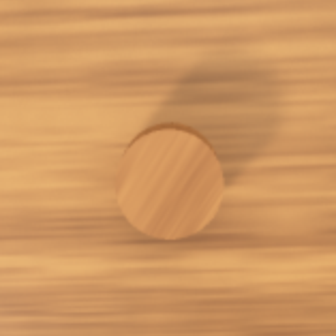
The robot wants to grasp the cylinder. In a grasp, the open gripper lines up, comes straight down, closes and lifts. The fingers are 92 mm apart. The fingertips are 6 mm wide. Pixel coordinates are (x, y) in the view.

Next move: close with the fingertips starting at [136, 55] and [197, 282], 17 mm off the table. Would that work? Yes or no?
Yes
